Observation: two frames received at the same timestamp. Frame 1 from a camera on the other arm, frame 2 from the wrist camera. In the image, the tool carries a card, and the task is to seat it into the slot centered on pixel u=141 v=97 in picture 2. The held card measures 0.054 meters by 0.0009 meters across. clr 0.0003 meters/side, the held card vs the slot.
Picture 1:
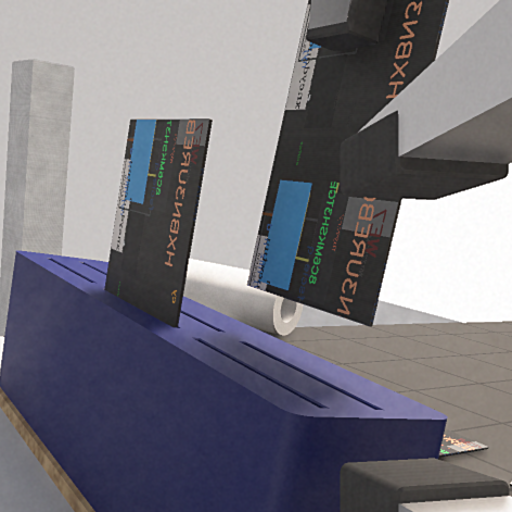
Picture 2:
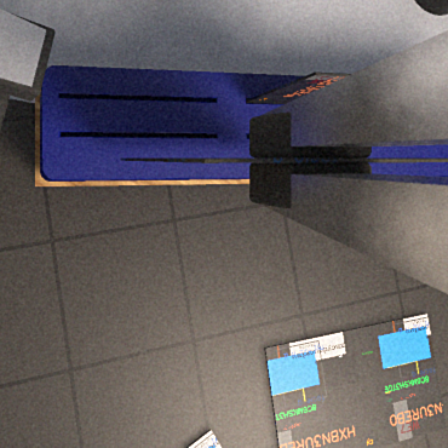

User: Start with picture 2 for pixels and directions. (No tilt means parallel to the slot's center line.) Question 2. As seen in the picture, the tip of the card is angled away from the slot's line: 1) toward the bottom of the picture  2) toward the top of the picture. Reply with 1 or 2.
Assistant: 2

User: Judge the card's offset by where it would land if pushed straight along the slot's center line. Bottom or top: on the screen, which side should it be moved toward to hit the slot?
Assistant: top

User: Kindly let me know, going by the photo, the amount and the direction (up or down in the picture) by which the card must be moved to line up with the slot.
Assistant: Up, 21.4 mm

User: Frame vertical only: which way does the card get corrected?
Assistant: Toward the top

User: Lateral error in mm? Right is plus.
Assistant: 18.1 mm

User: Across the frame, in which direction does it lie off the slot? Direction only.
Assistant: right
